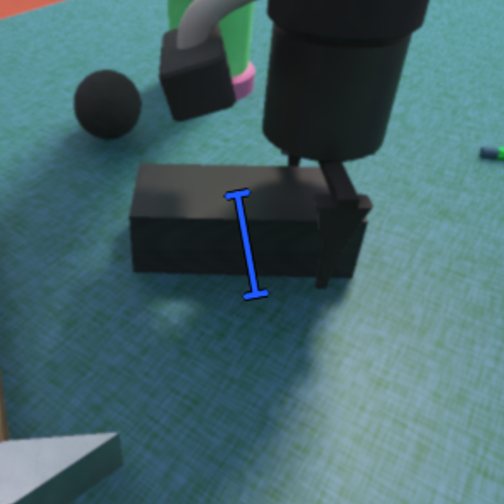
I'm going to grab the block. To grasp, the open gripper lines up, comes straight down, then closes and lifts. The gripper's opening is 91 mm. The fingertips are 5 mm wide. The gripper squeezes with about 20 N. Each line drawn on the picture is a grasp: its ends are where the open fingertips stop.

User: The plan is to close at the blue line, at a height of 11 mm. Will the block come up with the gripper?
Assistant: Yes.
